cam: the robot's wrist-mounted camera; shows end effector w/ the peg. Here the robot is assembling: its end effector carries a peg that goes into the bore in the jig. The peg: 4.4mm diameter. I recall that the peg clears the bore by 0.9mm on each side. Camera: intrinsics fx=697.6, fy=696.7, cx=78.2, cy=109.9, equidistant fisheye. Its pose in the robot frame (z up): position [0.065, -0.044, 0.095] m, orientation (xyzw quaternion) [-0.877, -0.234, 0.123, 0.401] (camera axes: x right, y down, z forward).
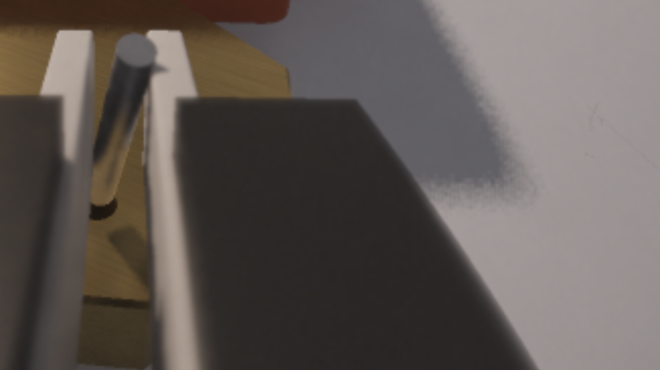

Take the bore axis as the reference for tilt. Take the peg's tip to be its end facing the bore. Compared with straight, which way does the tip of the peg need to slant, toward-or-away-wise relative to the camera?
Toward the camera
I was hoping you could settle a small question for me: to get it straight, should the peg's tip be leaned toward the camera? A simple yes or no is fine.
Yes
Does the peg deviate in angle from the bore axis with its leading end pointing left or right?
left
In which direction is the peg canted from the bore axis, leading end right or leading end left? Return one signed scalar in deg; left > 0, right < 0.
7
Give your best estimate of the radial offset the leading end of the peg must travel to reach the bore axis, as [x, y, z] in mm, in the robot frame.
[-0.6, 0.2, 0.0]
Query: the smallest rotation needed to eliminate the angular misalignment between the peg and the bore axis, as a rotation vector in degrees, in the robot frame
[-10, -14, 0]
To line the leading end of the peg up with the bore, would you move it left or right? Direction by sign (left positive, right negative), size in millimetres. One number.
0.5
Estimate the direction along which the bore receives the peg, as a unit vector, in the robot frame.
[0.00, 0.00, -1.00]
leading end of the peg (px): [99, 191]
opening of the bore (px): [96, 204]
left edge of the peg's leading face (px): [84, 191]
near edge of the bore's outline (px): [96, 220]
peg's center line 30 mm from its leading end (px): [132, 66]
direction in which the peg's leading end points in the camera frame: [-0.09, 0.55, 0.83]
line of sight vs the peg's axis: 28 deg
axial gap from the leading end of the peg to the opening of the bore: 3.3 mm
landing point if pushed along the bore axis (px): [99, 206]
